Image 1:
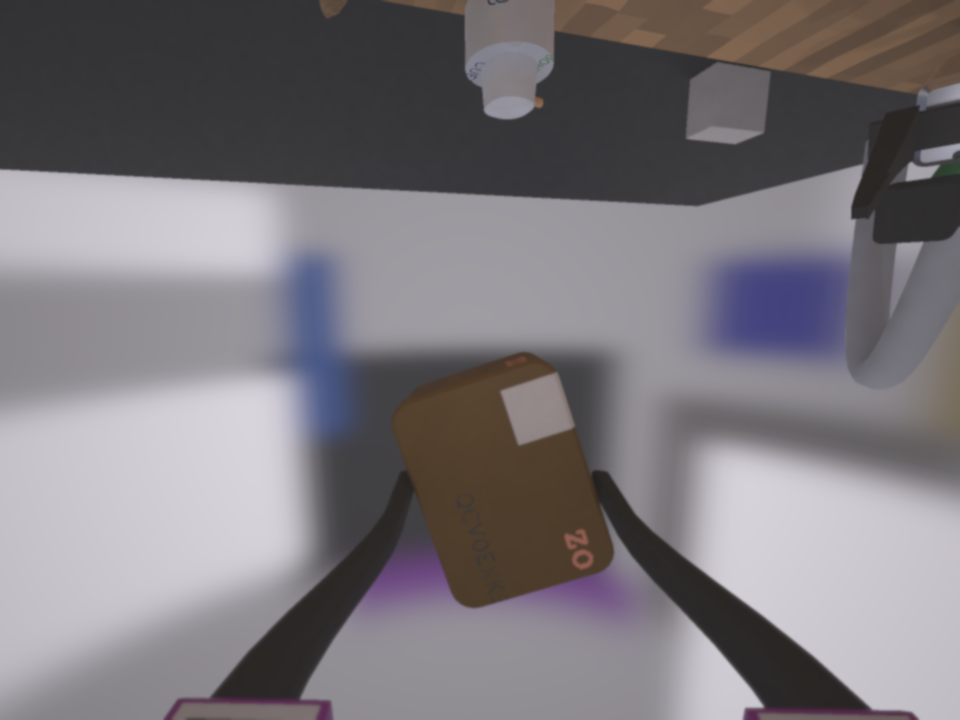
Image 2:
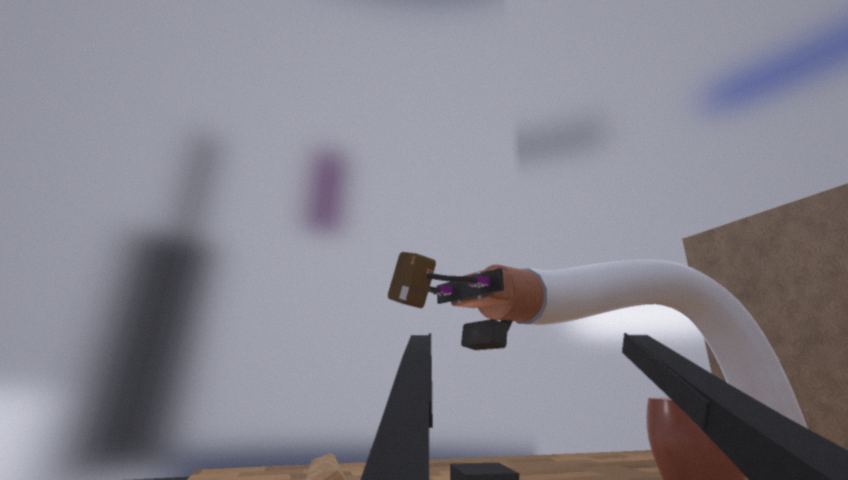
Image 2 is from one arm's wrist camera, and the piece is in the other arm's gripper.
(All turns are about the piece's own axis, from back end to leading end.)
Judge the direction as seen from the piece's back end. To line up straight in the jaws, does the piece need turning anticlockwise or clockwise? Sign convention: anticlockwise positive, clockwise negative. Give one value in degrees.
-18.1
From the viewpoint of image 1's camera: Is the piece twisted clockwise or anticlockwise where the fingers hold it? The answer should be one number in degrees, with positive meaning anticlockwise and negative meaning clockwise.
18.1
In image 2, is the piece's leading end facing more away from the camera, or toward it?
Toward
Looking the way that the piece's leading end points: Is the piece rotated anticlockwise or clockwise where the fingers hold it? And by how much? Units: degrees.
Anticlockwise, 18.1 degrees
